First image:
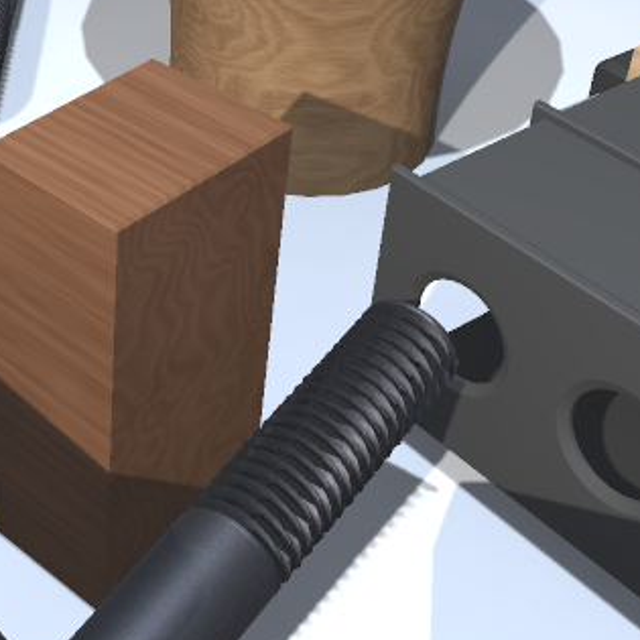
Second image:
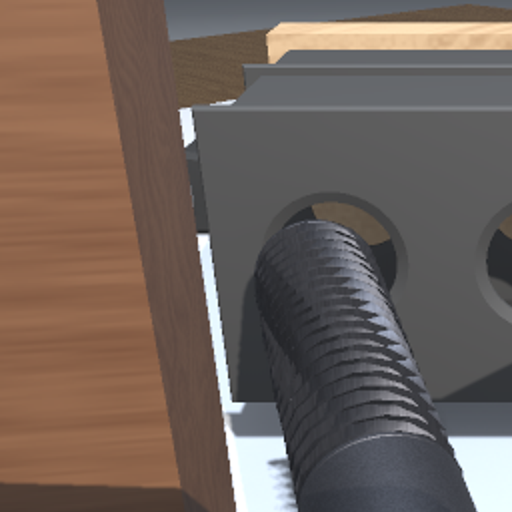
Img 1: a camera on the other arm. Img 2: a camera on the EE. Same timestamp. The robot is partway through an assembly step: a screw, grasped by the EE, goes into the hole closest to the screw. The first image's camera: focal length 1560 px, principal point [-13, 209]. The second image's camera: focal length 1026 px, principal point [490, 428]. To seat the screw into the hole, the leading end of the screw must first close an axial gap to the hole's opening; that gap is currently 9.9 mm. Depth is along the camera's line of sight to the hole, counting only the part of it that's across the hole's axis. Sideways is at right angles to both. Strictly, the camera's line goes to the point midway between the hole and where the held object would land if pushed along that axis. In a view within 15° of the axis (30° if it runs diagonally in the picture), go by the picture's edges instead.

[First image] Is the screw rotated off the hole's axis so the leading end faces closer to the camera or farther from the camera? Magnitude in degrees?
Farther, 3.9°
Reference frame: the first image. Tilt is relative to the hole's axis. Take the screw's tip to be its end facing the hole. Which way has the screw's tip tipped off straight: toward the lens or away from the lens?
Away from the lens, by 3.9°.
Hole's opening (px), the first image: [455, 334]
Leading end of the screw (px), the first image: [411, 341]
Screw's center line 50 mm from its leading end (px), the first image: [258, 519]
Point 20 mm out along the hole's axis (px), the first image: [376, 376]
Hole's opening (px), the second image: [335, 264]
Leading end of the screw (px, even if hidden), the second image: [314, 273]
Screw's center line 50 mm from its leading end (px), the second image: [369, 455]
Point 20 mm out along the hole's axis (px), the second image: [317, 309]
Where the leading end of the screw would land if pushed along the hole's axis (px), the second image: [323, 253]
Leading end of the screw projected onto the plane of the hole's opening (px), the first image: [449, 321]
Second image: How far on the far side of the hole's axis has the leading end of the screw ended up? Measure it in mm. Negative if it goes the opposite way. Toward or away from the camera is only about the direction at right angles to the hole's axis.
-1
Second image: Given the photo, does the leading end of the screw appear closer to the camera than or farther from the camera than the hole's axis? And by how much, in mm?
Closer, 1 mm
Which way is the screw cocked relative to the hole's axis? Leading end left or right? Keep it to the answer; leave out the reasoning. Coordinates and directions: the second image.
Left
